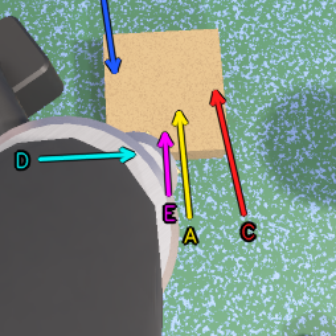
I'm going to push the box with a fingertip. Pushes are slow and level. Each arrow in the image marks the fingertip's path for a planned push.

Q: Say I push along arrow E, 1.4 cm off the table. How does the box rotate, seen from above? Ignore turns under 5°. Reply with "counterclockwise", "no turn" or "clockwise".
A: no turn
